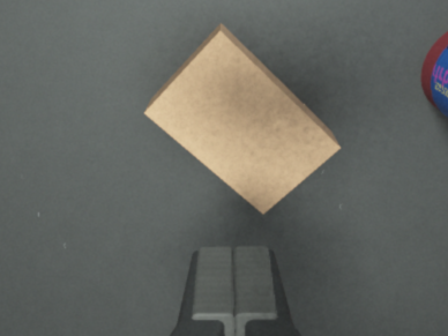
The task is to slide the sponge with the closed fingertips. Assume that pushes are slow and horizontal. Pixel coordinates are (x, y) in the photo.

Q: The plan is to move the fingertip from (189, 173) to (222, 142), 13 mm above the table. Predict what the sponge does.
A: It slides along with almost no turn.
